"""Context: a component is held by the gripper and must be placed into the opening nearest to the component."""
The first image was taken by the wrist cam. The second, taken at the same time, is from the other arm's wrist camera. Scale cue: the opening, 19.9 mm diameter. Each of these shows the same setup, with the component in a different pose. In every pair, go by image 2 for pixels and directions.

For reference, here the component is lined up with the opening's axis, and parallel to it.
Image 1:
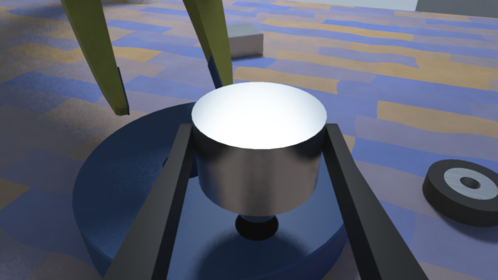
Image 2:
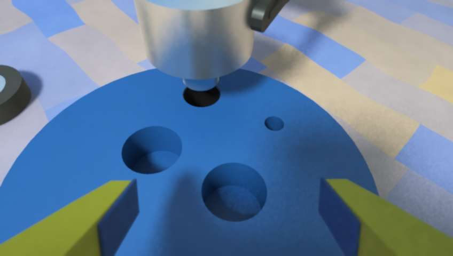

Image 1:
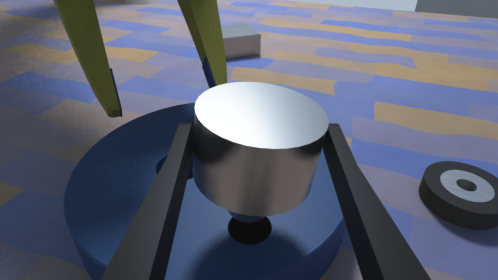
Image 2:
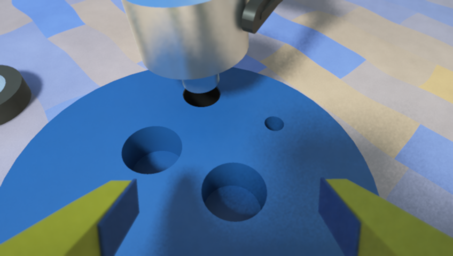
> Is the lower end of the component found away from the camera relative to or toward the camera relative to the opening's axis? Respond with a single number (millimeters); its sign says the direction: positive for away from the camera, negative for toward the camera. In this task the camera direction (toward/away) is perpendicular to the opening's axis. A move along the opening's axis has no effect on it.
-2.2

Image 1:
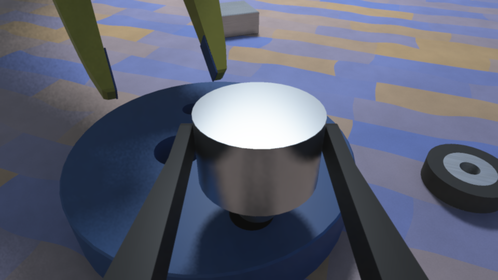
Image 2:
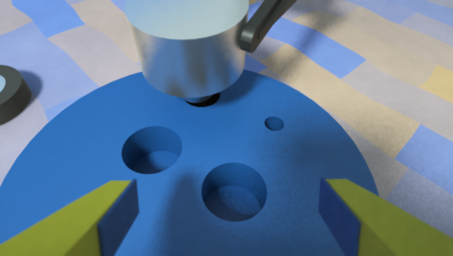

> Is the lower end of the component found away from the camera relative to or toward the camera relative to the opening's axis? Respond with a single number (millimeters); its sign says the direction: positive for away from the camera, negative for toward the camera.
0.6
